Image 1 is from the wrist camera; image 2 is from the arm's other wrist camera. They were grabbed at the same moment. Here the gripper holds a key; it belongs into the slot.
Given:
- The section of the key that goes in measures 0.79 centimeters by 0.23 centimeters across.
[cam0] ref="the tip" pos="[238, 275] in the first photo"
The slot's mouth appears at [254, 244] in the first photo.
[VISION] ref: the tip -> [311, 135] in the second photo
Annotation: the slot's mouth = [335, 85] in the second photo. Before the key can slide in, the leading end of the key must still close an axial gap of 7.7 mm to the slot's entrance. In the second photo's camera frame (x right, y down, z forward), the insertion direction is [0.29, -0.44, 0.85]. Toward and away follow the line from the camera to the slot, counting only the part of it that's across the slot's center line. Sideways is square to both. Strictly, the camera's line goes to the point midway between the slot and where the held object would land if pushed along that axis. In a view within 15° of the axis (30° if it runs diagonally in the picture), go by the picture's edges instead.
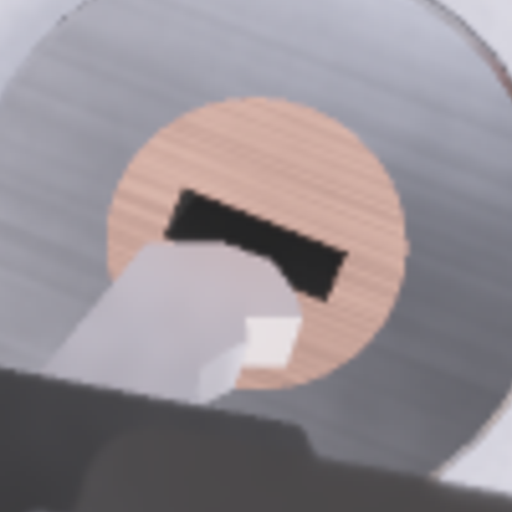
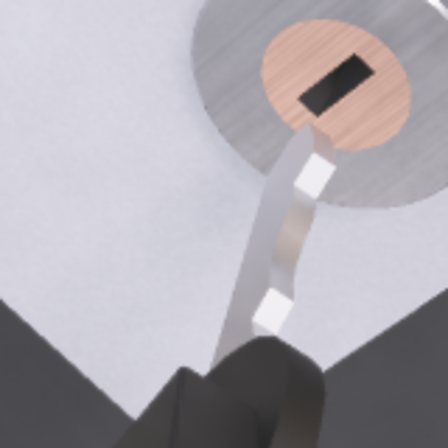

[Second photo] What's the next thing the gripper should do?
Swing the key's tail end 8° to the left and 7° toward the viewer, pivoting on its tip. Turn it 4° clockwise, as seen from its tail end. Then guide it straight in.

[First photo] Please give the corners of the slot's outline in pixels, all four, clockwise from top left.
[183, 186], [348, 251], [326, 303], [162, 237]

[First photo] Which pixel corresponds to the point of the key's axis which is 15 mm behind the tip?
[158, 384]

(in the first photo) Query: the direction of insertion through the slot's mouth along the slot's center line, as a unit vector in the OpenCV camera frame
[0.29, -0.18, 0.94]

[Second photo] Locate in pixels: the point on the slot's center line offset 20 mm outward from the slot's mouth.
[264, 224]

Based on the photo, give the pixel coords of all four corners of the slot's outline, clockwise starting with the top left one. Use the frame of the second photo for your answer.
[296, 98], [354, 52], [376, 72], [317, 117]

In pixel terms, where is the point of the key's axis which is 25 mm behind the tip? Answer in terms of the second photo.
[245, 369]

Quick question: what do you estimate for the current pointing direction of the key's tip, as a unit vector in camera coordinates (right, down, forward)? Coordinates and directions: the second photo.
[0.20, -0.59, 0.78]

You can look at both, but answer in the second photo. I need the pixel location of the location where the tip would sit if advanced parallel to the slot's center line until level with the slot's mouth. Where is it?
[337, 85]

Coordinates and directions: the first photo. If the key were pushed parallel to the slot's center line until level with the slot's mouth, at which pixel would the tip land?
[256, 247]

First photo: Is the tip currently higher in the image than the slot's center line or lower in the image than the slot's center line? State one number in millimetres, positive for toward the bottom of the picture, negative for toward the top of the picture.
0.1

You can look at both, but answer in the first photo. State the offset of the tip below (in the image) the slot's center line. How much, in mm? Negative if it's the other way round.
0.1
